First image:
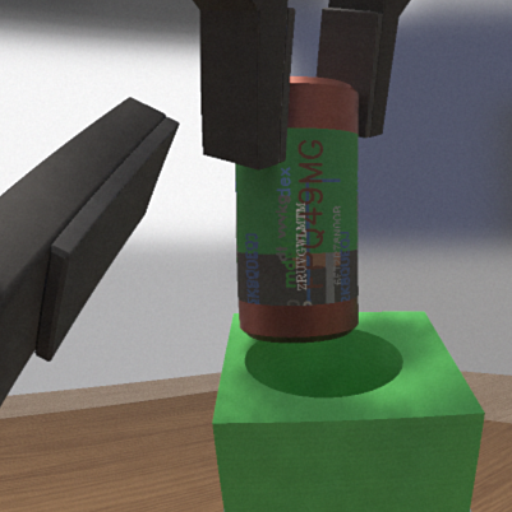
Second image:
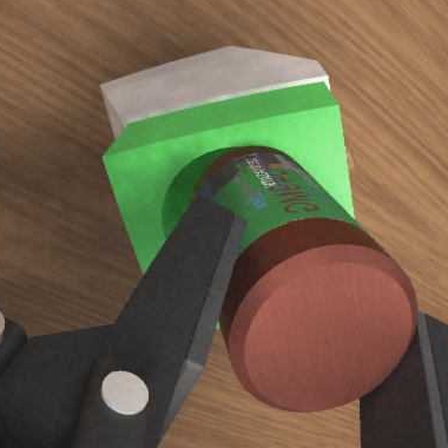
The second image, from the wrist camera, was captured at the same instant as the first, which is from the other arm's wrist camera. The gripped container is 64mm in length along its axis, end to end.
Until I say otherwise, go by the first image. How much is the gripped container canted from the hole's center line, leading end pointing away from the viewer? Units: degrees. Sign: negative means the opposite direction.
-12
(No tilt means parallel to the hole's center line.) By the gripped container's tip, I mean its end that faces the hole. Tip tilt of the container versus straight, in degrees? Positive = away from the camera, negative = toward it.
-12°
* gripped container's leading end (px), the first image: (299, 331)
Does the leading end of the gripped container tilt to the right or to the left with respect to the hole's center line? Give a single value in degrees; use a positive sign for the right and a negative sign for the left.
2
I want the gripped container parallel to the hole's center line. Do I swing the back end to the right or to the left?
right
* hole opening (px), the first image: (323, 357)
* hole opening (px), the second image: (237, 220)
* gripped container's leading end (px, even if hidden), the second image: (250, 203)
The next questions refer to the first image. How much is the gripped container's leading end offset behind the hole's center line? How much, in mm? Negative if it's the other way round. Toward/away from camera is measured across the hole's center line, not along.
4.7
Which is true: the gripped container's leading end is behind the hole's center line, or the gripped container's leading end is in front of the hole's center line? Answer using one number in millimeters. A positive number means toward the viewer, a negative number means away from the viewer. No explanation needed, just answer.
-4.7
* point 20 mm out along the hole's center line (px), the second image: (235, 256)
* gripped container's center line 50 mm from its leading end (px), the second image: (306, 299)
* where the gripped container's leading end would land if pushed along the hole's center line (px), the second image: (250, 195)
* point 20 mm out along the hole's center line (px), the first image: (324, 285)
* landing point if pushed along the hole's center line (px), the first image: (299, 349)
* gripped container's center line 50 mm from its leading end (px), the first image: (296, 140)
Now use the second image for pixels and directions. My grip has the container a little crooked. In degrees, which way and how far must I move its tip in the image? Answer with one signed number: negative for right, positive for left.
-11°
